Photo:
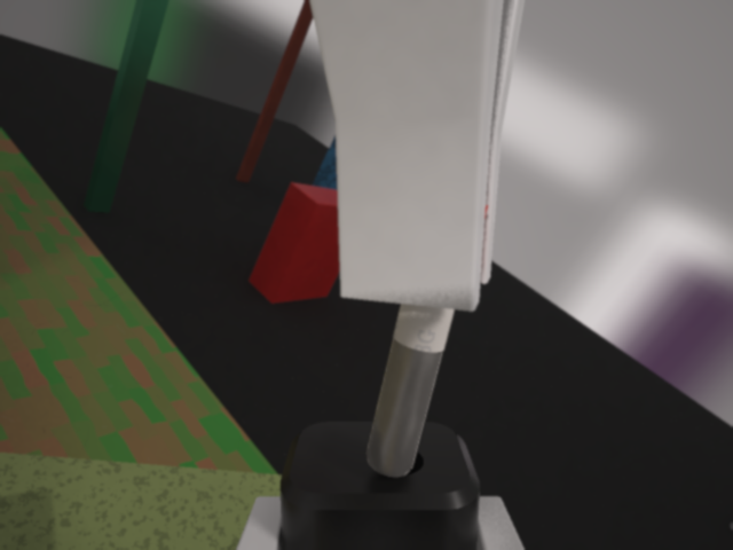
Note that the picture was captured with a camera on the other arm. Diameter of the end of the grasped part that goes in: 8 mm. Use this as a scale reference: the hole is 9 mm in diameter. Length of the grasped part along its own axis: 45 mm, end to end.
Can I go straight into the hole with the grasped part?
No. Swing the grasped part's back end 12.1 degrees left, pivoting on its tip. Move the grasped part 1.7 mm right and 3.6 mm away from the camera. Then slide it straight in.
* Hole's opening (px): (398, 460)
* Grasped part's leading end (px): (388, 463)
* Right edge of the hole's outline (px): (423, 461)
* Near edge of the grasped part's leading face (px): (388, 476)
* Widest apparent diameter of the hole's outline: 51 px
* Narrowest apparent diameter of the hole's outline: 29 px
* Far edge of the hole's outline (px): (398, 446)
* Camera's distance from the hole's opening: 8.9 cm
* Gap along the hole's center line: 1.7 mm
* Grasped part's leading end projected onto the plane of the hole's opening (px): (388, 472)
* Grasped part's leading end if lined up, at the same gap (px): (398, 451)
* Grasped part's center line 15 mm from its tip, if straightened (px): (389, 379)
